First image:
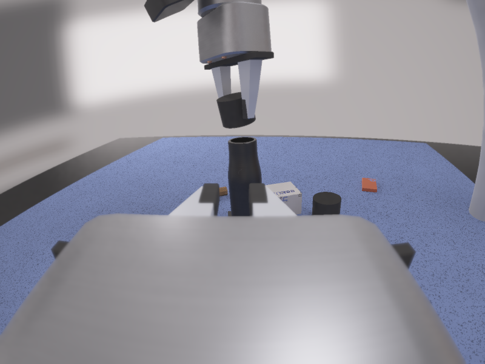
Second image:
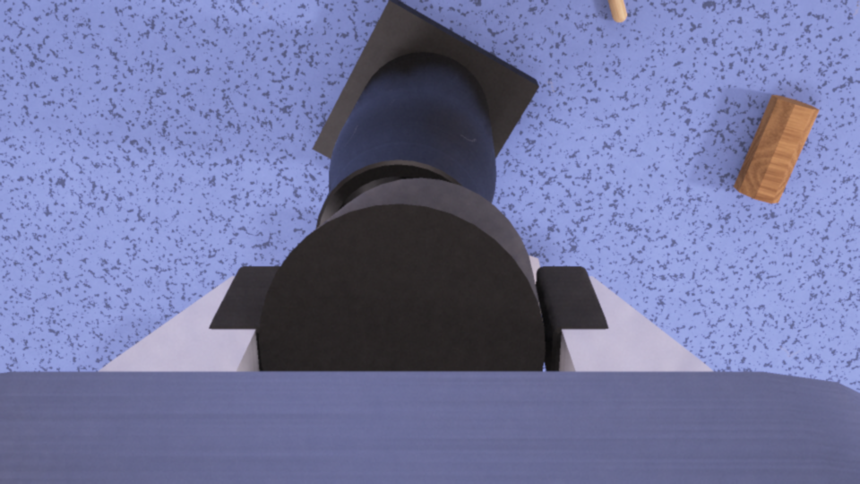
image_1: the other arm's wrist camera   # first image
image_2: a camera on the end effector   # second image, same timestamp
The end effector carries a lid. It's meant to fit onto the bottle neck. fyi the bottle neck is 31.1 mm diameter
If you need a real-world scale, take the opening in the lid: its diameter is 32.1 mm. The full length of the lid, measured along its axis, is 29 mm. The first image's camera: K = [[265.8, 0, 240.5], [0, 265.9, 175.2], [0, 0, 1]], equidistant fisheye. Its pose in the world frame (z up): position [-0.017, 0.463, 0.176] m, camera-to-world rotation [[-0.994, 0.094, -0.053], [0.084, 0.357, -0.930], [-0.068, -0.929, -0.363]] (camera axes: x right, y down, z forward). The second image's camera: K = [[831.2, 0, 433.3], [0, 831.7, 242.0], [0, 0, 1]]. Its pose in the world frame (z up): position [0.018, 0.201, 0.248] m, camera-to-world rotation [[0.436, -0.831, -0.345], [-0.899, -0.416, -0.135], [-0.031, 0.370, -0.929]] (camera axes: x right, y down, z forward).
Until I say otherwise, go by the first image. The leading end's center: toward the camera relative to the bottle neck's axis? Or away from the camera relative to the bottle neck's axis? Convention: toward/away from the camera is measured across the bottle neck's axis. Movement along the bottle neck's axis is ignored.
Away
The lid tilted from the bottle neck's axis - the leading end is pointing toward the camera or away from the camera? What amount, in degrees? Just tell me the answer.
Away, 8°
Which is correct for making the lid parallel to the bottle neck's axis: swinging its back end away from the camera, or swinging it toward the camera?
Away
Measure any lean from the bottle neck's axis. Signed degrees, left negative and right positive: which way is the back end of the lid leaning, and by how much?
-8°
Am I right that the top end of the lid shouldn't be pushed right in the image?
No
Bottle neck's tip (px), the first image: x=242, y=139
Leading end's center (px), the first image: x=239, y=122
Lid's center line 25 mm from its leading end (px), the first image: x=234, y=100
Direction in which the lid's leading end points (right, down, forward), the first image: [0.21, 0.85, 0.48]
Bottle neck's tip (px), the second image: x=400, y=244
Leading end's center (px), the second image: x=420, y=290
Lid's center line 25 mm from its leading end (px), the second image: x=403, y=337
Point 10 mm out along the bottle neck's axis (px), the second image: x=396, y=266
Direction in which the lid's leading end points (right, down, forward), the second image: [0.07, -0.19, 0.98]
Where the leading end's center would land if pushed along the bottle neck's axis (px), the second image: x=425, y=246
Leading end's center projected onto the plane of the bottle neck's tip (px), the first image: x=240, y=139
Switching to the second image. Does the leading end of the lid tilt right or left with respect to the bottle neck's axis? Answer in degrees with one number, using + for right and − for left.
4
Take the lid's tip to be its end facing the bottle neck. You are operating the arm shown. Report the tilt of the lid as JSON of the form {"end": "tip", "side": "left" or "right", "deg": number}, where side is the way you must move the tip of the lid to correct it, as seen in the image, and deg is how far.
{"end": "tip", "side": "left", "deg": 4}
